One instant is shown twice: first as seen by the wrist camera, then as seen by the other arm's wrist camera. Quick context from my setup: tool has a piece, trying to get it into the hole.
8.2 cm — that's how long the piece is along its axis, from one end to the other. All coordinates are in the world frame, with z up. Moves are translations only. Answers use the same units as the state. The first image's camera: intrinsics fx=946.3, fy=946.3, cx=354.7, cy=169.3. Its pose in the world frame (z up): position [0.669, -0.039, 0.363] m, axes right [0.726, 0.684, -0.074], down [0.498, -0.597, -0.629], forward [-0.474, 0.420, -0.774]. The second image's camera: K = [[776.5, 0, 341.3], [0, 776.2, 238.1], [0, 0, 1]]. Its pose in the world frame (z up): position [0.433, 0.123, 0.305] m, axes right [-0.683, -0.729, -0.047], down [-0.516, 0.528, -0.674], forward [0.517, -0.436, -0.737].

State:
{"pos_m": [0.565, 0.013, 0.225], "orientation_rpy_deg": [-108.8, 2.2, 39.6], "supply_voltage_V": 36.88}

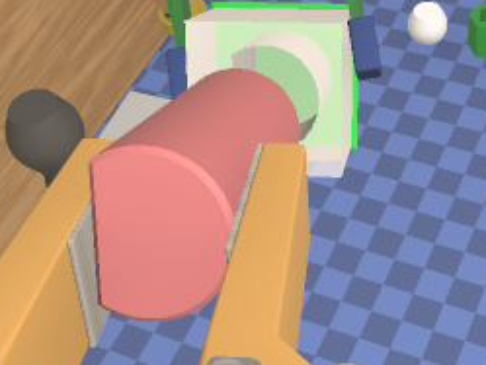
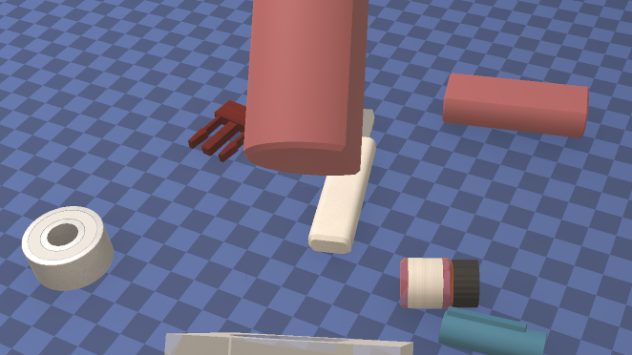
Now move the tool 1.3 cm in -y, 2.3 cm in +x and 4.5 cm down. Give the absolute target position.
[0.588, 0.000, 0.180]
